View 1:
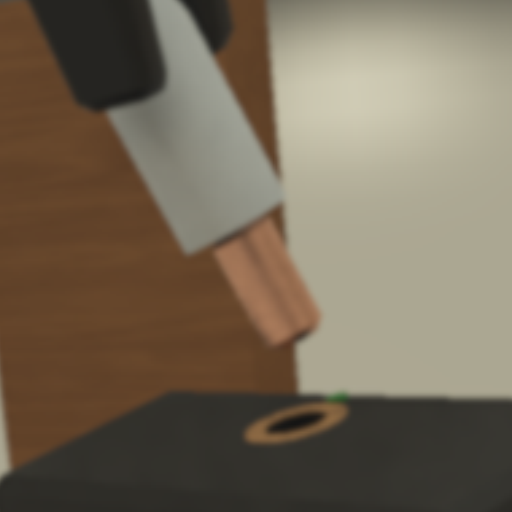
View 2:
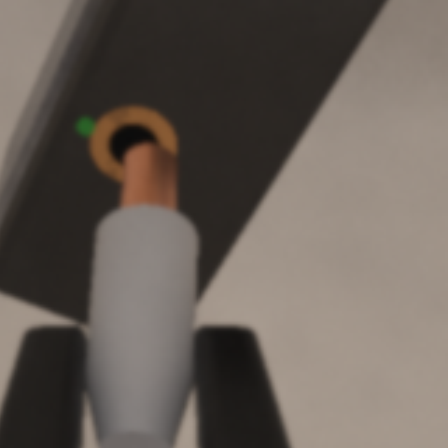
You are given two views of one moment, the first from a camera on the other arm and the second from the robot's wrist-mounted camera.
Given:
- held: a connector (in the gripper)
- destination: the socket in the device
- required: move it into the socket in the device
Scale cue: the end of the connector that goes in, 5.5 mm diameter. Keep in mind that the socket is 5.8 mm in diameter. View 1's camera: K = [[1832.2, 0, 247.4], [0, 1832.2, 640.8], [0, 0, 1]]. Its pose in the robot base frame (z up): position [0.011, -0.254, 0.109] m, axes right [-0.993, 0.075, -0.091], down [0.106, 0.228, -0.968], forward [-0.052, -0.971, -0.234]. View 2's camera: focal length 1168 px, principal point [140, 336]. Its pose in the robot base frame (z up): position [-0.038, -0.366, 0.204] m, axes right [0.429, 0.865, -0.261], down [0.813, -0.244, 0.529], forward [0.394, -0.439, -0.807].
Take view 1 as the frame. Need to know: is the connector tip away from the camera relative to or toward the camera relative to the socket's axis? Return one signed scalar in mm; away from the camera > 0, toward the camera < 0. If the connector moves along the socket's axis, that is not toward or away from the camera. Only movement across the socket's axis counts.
-3.5
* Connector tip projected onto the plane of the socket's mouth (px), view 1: [321, 427]
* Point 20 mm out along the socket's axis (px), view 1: [238, 204]
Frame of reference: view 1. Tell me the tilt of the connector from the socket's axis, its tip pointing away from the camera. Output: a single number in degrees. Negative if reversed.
-6
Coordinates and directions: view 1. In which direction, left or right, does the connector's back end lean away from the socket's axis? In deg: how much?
14° left
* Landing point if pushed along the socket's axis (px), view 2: [155, 119]
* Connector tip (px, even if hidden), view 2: [151, 157]
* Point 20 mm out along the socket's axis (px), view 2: [121, 248]
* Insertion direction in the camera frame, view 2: [0.06, -0.63, 0.78]
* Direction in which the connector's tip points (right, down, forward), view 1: [0.49, 0.83, 0.25]
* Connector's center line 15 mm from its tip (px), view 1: [213, 182]
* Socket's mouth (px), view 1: [296, 423]
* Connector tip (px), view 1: [298, 339]
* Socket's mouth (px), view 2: [133, 145]
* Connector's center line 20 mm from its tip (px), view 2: [142, 312]
